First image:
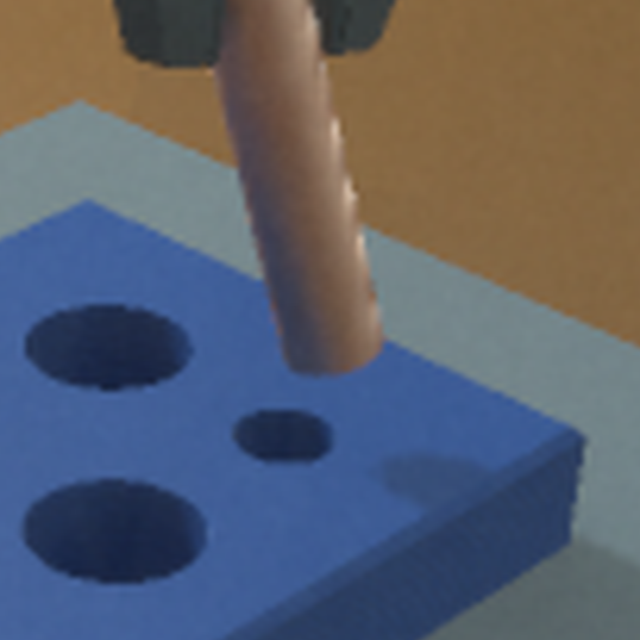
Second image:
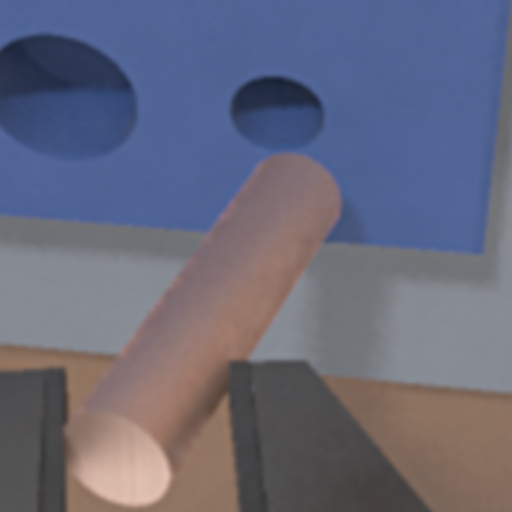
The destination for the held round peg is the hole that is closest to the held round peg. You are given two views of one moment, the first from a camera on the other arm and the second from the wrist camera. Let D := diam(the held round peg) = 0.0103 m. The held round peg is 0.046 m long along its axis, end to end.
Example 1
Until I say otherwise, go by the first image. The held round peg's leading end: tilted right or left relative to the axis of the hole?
right
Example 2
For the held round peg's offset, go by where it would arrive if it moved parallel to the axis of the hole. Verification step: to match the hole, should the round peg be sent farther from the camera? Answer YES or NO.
NO
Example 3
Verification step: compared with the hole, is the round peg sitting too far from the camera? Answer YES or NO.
YES
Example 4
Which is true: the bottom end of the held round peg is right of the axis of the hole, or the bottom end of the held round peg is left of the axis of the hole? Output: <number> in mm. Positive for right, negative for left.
+4
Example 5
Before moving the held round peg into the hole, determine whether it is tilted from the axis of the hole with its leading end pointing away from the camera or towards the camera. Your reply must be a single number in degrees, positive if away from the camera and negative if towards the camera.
+4
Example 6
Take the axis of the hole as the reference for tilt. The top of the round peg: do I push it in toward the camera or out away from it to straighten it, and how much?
Out away from the camera, 4 degrees
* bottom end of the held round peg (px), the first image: [333, 347]
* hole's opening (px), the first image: [284, 436]
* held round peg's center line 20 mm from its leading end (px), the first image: [294, 178]
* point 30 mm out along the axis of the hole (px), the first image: [306, 174]
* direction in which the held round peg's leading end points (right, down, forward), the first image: [0.27, 0.76, 0.59]
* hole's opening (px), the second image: [277, 114]
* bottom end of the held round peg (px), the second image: [295, 195]
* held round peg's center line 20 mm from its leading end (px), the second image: [226, 296]
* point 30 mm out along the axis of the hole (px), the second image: [234, 306]
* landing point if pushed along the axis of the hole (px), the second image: [307, 134]
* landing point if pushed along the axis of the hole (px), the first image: [325, 433]
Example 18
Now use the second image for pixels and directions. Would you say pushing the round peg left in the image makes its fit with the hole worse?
No
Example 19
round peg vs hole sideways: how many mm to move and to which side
4 mm, left
